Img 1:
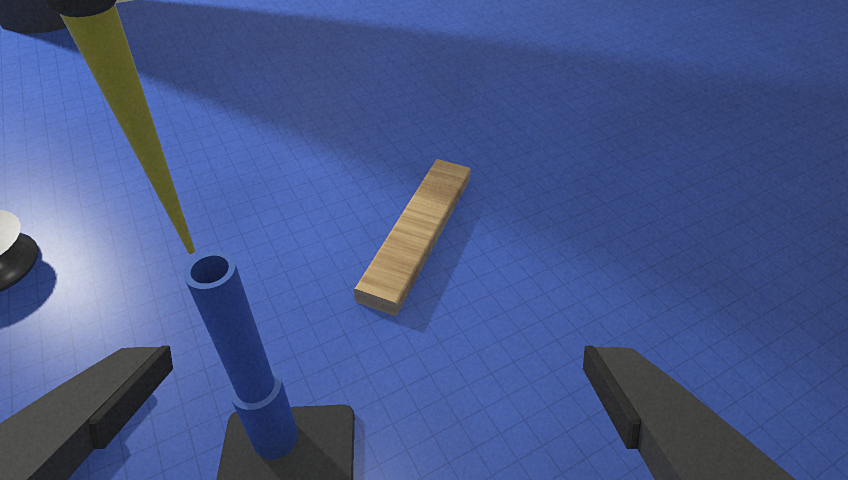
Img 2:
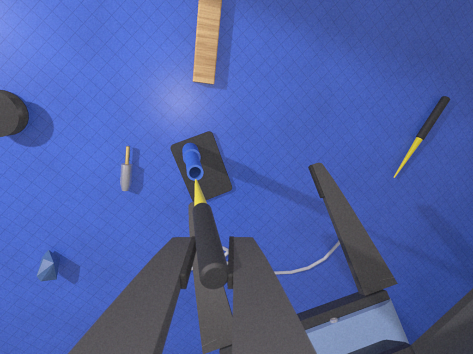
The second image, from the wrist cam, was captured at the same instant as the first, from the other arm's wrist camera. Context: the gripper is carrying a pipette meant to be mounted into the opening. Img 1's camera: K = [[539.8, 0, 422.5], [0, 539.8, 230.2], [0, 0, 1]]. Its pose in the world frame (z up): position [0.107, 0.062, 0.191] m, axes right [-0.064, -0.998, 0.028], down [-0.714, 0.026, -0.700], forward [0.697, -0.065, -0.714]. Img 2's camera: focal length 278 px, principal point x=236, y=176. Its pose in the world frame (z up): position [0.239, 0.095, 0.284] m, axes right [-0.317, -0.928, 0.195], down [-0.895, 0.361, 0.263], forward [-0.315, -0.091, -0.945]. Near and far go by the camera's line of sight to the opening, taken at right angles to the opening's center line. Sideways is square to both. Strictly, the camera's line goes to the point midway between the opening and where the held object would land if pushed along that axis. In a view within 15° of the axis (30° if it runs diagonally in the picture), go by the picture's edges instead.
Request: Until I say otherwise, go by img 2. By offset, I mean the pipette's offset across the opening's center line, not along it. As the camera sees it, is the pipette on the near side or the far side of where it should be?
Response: the far side
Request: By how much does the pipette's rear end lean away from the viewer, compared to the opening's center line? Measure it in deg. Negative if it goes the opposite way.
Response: 0.4
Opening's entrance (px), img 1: x=209, y=269
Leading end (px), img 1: x=191, y=251
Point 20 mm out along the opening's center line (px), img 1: x=184, y=205
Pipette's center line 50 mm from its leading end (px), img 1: x=95, y=26
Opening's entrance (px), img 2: x=195, y=172
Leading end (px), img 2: x=195, y=180
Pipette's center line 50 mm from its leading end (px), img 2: x=201, y=208
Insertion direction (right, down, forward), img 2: [-0.20, -0.26, 0.94]
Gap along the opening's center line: 9 mm
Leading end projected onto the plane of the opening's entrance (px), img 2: x=195, y=176
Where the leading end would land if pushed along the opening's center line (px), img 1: x=202, y=278
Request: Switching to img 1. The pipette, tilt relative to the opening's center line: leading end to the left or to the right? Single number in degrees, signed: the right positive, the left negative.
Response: 0.4
